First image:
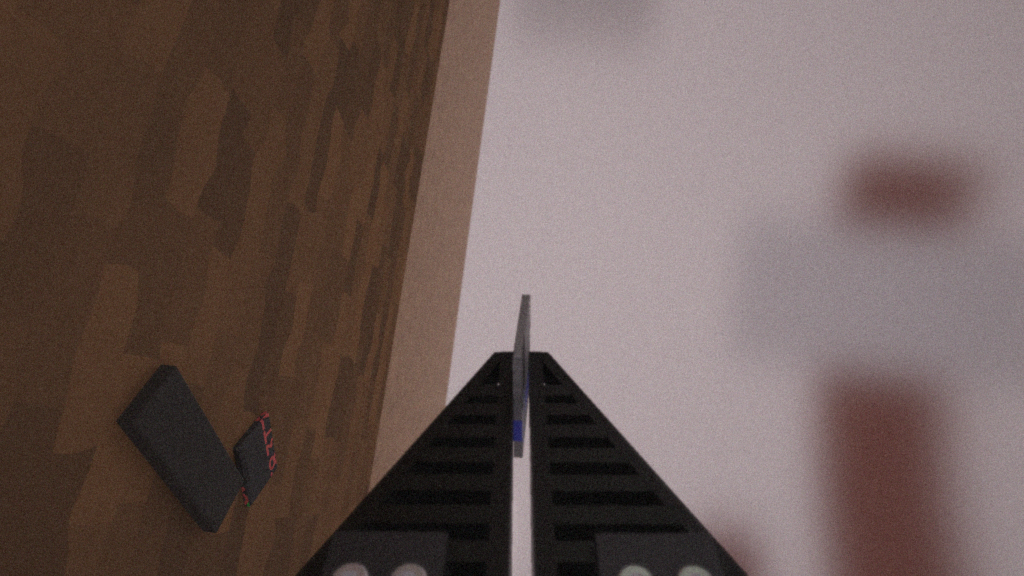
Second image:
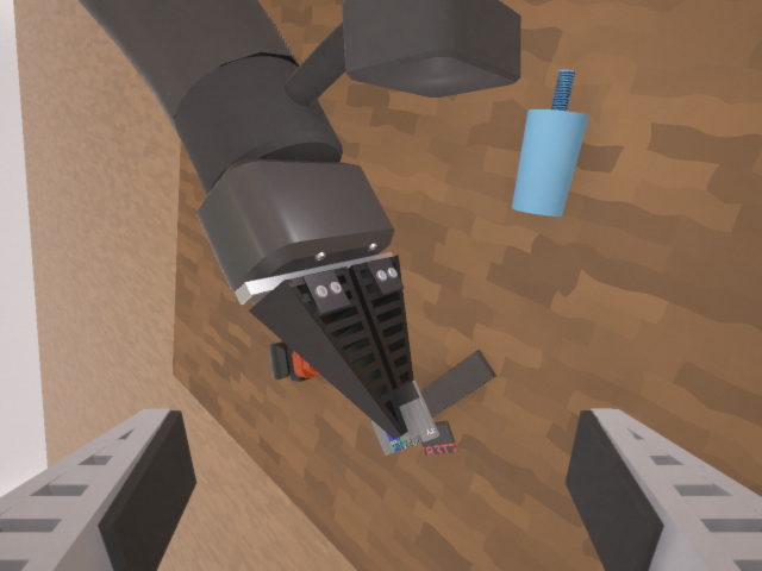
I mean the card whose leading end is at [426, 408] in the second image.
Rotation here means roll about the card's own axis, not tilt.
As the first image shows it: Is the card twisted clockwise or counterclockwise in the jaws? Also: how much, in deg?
5° clockwise
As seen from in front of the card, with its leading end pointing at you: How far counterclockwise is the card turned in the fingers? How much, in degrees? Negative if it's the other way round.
-5
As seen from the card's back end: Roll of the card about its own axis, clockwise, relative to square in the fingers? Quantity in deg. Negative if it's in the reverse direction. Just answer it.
-5
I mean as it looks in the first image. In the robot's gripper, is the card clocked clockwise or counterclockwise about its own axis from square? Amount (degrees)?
5° clockwise
